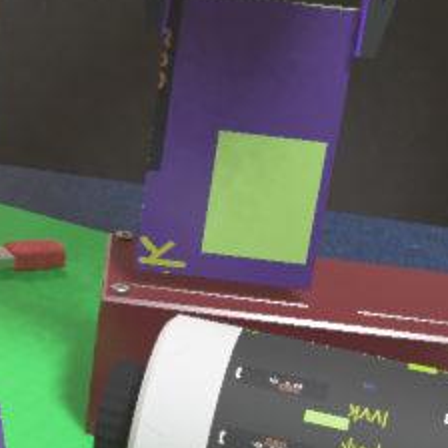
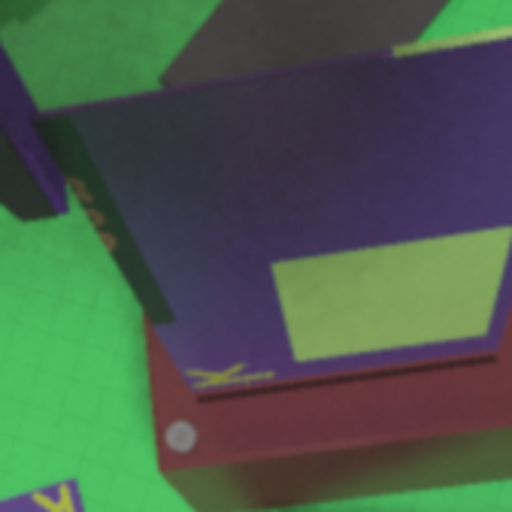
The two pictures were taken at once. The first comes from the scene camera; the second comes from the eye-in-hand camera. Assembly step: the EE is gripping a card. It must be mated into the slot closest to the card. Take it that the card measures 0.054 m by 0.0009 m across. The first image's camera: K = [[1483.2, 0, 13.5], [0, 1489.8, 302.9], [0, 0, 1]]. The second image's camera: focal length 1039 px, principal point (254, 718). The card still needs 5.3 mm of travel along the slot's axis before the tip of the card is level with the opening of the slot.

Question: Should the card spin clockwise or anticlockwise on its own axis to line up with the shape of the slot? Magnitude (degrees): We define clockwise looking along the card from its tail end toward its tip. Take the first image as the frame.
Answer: 0°
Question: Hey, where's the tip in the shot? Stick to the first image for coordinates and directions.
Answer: (221, 279)
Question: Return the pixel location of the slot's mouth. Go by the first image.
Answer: (219, 295)
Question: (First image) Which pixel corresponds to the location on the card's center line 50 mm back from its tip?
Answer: (246, 121)
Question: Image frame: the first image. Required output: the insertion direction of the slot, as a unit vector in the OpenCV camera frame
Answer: [-0.09, 0.92, 0.39]
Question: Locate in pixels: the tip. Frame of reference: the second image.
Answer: (341, 368)
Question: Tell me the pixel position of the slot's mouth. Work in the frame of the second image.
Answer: (343, 378)
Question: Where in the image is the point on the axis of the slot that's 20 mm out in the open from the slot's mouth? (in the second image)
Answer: (338, 338)
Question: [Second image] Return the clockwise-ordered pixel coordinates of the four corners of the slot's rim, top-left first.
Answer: (201, 394), (489, 354), (490, 361), (202, 401)
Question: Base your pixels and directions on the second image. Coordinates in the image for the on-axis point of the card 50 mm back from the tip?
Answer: (325, 240)
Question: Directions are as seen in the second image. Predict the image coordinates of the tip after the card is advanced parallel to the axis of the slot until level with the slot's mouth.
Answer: (343, 378)
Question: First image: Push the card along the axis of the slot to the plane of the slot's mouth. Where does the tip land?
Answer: (219, 295)
